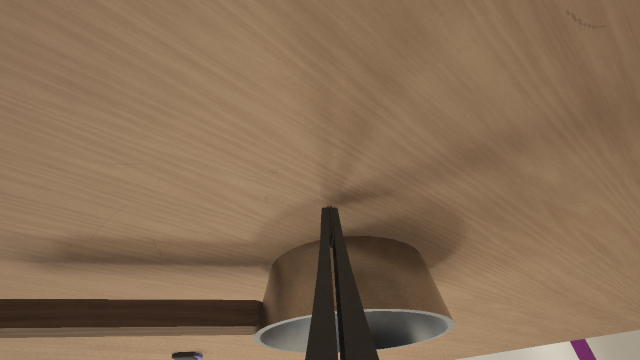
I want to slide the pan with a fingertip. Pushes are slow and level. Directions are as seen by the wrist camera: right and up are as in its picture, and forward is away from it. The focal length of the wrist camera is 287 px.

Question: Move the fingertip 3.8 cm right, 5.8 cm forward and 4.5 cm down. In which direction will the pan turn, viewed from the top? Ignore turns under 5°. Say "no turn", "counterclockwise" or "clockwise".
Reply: clockwise

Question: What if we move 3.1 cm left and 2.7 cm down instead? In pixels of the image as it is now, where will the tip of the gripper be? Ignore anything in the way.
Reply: (260, 271)
